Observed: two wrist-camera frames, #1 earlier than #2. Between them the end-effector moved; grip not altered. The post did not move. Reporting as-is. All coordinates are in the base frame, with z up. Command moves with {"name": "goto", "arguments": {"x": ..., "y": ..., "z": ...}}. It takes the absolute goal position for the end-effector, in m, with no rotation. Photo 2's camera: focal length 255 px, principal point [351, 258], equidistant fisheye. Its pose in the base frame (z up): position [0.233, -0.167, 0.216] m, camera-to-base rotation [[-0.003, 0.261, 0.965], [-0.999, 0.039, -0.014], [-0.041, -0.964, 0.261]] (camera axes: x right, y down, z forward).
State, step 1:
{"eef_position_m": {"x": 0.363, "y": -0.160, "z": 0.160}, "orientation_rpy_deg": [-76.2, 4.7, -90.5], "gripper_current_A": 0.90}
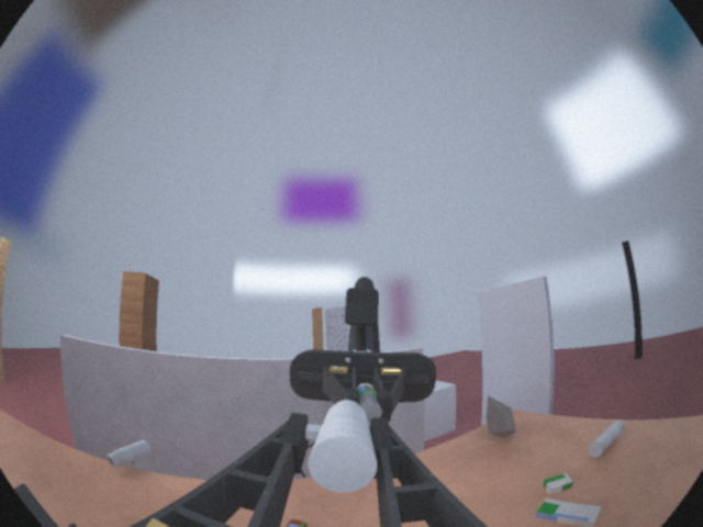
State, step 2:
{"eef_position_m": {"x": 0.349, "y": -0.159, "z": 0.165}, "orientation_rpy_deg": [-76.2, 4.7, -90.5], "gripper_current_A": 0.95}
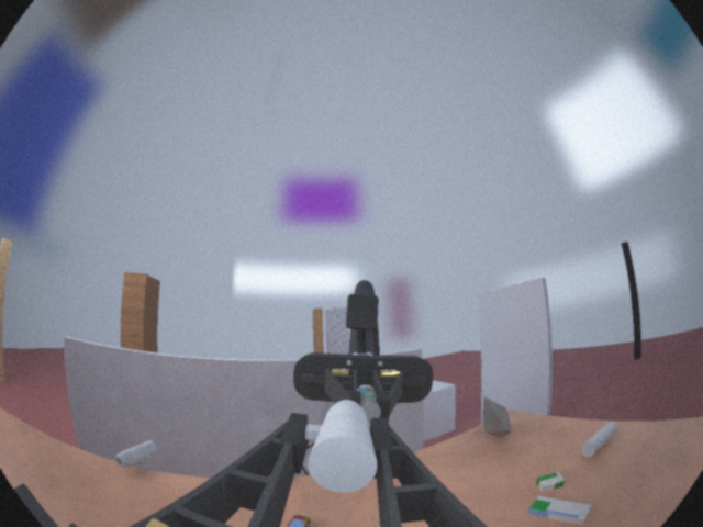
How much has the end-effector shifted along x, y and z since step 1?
{"x": -0.014, "y": 0.001, "z": 0.005}

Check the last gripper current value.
0.95 A

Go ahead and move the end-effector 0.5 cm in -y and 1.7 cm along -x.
{"name": "goto", "arguments": {"x": 0.332, "y": -0.164, "z": 0.165}}
